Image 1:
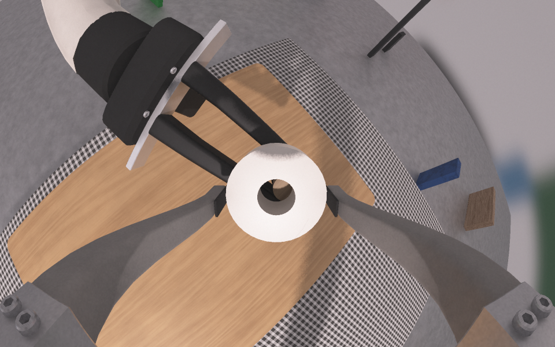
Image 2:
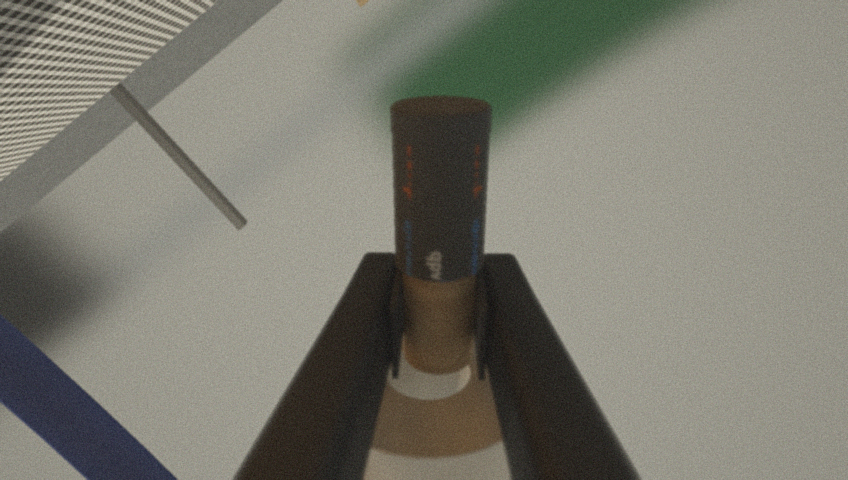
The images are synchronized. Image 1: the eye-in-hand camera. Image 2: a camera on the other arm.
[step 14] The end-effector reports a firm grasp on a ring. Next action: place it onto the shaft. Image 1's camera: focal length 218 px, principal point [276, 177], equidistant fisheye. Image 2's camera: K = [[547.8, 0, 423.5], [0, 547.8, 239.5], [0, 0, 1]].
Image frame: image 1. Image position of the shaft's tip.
[286, 188]

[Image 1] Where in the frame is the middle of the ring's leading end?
[276, 186]

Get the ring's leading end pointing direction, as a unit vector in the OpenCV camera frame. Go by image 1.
[0.00, -0.23, 0.97]

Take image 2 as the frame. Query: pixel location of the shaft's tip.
[438, 353]

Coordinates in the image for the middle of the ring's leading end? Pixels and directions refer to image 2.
[428, 371]

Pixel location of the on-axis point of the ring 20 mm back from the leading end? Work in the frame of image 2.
[428, 435]

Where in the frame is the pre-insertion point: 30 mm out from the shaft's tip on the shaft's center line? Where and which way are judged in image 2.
[437, 444]

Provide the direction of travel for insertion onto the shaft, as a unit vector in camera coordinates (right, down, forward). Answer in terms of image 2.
[0.00, -0.91, -0.41]

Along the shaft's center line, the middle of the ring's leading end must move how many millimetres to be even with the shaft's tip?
0.8 mm

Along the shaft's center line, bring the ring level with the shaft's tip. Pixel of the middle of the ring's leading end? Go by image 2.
[428, 368]

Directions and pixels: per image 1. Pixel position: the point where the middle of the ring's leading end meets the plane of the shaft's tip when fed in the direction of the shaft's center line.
[276, 186]

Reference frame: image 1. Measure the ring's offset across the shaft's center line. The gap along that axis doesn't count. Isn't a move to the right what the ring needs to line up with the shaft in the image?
Yes

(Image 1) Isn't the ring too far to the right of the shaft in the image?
No

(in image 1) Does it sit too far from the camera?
No.

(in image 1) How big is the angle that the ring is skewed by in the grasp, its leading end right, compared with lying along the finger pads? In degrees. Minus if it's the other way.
0
